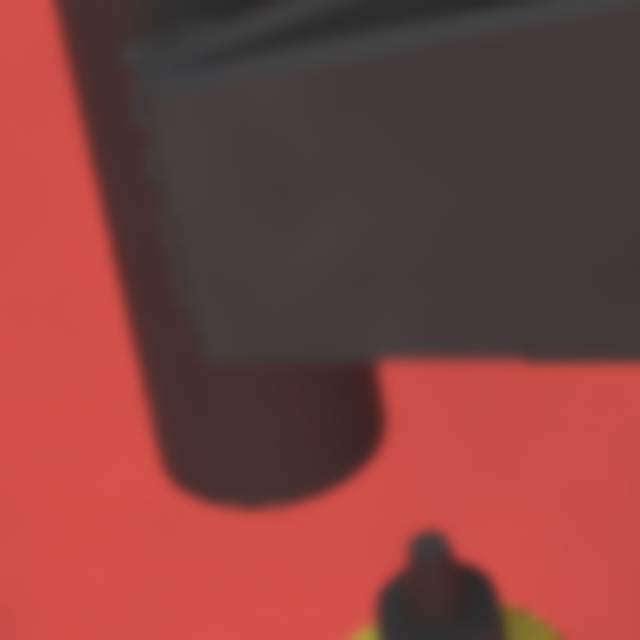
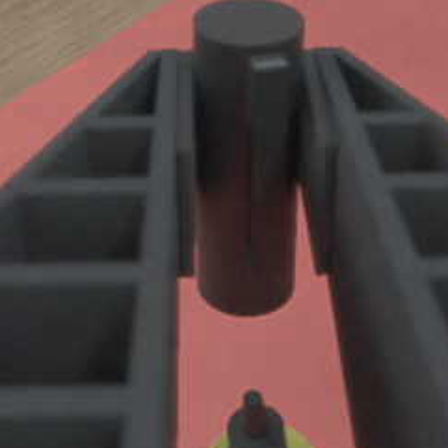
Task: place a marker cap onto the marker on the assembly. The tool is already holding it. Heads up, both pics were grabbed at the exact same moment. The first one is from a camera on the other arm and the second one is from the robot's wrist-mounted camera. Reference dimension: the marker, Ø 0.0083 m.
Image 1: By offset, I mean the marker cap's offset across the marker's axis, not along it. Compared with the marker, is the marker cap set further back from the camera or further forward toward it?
Further forward
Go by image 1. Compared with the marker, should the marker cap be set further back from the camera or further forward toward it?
Further back
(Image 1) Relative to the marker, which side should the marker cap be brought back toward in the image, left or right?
Right
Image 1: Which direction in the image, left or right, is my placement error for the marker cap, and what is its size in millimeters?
Left, 7.6 mm
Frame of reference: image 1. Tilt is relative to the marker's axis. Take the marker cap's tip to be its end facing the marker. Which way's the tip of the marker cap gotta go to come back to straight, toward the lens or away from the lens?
Away
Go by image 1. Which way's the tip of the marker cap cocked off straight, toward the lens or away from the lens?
Toward
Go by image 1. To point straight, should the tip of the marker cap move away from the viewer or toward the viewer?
away
